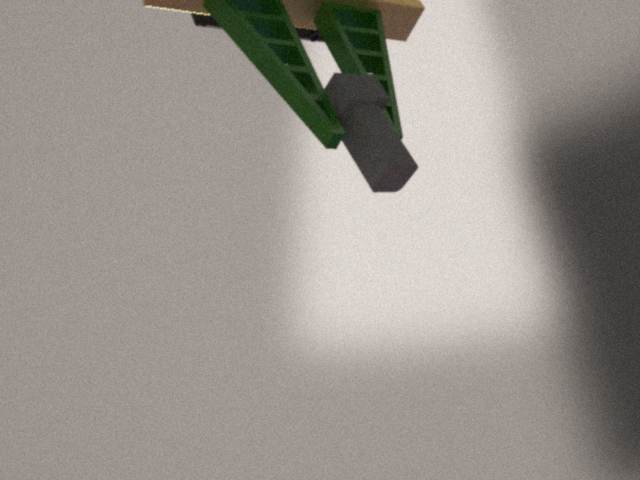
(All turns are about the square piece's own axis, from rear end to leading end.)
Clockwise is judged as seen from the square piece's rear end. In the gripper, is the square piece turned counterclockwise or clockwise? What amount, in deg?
Counterclockwise, 5.1°
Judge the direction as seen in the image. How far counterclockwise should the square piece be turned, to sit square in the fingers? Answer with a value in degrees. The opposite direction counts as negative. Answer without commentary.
5.1
